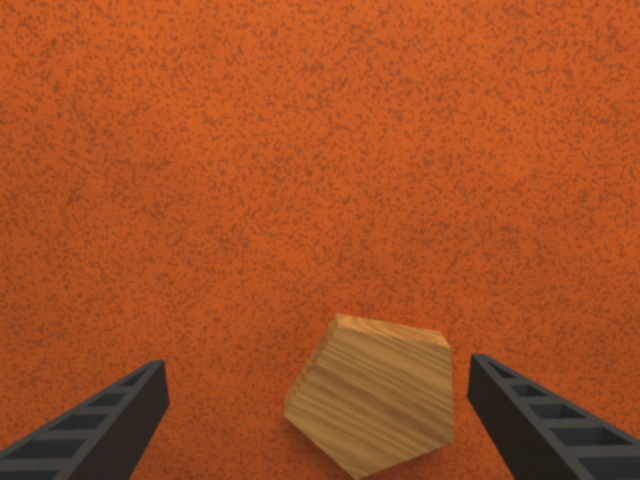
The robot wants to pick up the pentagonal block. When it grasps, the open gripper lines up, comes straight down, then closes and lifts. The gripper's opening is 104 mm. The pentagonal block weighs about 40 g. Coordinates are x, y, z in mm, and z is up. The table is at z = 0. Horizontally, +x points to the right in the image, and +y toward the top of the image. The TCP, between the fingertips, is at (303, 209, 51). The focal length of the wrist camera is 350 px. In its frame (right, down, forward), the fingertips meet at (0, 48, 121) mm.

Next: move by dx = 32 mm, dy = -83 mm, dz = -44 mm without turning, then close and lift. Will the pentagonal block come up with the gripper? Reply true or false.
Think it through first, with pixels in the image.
Open fingertips: (279, 467) and (477, 463)
Their height above the table: 7 mm
Way in: clear.
The fingers overlap it by 8 mm from their tips.
They meet a corner or a slope.
That's too steep for friction to hold.
Answer: false
